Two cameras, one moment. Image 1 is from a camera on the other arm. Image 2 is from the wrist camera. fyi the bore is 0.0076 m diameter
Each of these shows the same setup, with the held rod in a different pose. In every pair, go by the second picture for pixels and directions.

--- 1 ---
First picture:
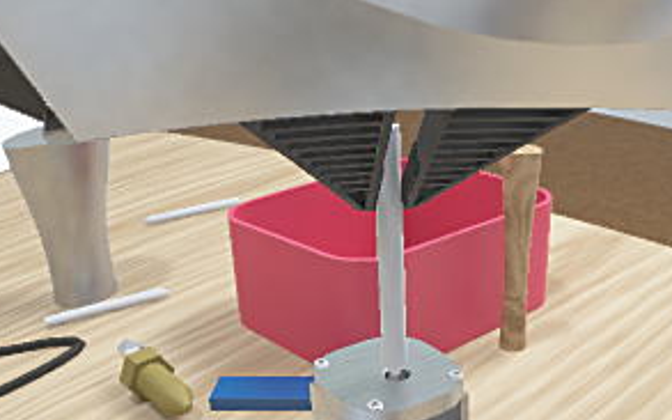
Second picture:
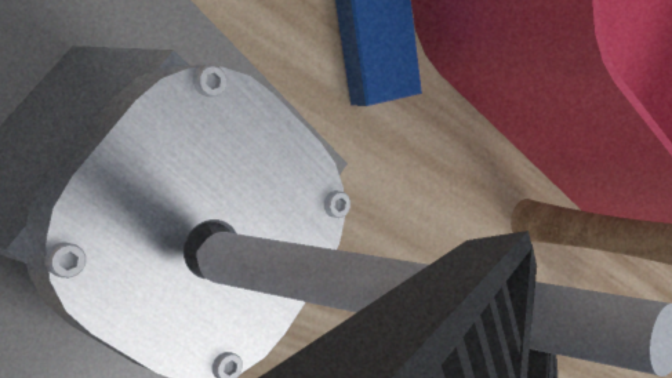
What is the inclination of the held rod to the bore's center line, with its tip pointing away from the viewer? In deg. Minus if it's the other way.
-3
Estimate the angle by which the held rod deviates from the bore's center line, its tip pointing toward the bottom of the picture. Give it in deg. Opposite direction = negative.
3
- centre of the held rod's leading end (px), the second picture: (202, 254)
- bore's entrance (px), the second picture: (212, 249)
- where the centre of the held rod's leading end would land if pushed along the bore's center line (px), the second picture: (197, 252)

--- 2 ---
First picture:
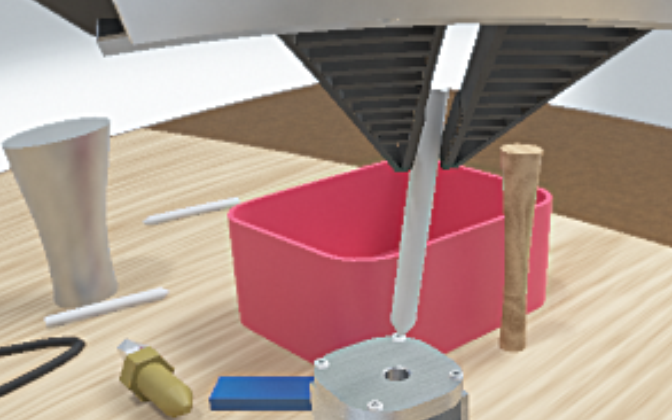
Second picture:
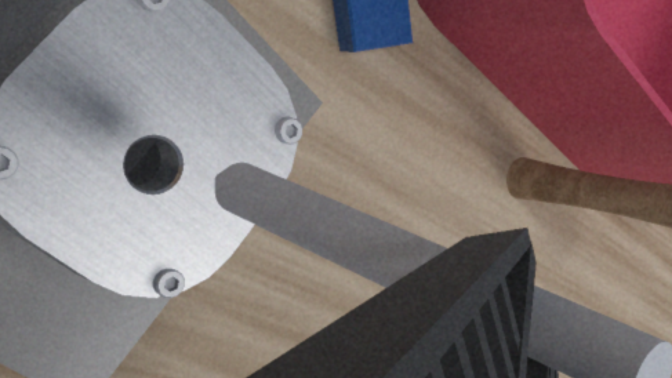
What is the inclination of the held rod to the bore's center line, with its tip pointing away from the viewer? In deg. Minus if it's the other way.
-5
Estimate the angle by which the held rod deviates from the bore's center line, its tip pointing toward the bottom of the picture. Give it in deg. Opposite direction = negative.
-6
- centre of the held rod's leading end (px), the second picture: (220, 179)
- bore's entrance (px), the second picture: (154, 165)
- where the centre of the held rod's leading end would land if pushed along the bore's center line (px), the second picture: (179, 168)

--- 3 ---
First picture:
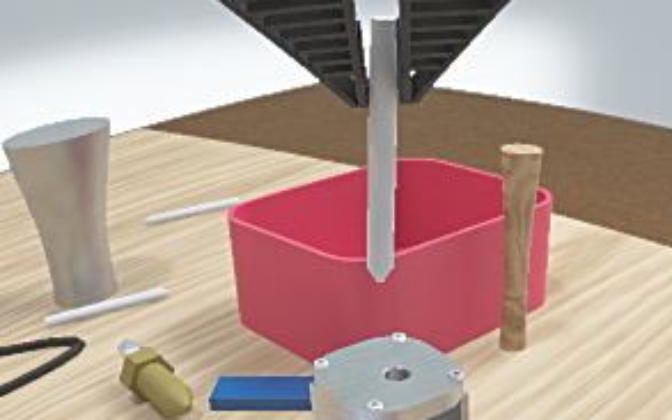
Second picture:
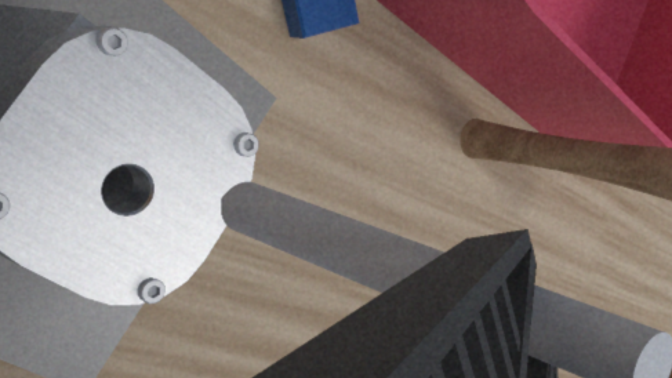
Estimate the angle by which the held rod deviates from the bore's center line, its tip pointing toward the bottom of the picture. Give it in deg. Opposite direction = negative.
-3
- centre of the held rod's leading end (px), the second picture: (227, 199)
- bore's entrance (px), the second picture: (128, 190)
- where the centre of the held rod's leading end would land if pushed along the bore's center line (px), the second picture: (117, 167)

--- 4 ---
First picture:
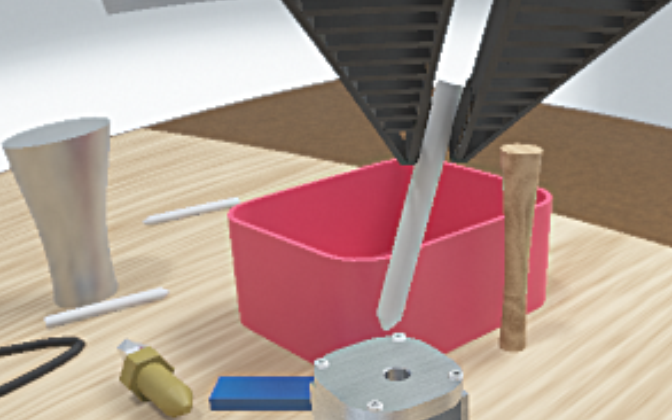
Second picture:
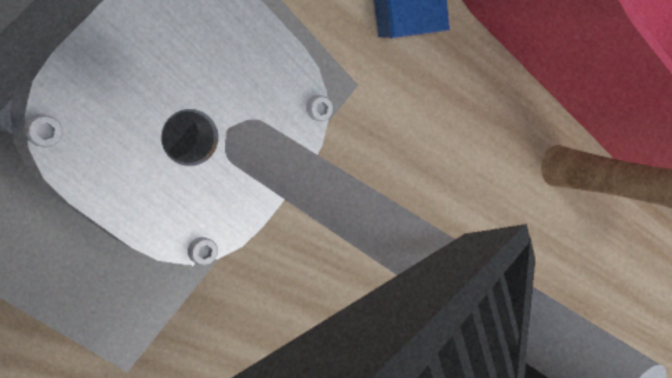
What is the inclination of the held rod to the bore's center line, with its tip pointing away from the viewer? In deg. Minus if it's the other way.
-8
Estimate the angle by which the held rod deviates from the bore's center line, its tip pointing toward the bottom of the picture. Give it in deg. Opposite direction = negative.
-12
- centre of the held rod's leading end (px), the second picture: (232, 132)
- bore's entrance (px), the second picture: (190, 137)
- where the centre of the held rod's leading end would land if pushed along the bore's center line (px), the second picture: (182, 120)

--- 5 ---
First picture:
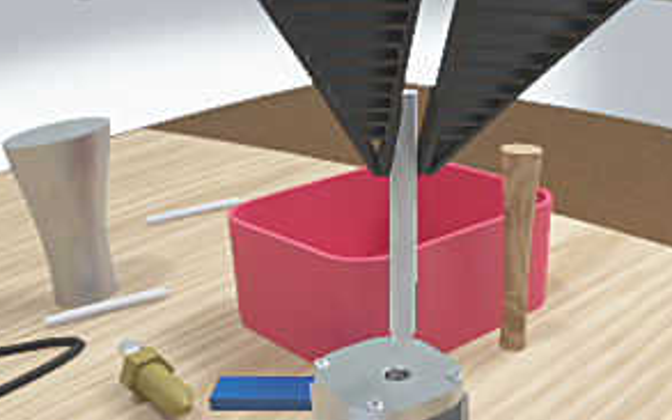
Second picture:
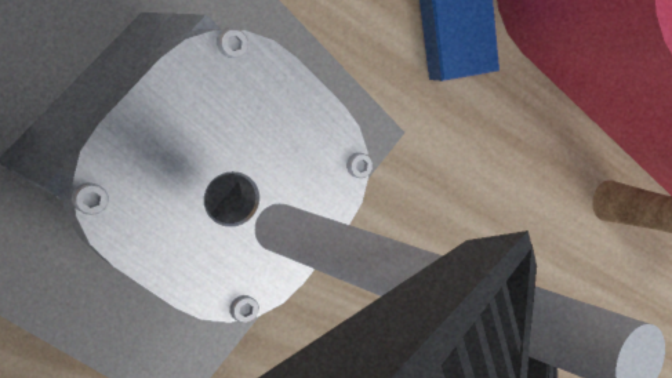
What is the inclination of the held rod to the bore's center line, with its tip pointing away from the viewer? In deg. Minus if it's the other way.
-3
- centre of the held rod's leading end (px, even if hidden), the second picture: (263, 222)
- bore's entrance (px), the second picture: (232, 199)
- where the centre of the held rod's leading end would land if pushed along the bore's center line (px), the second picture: (235, 211)
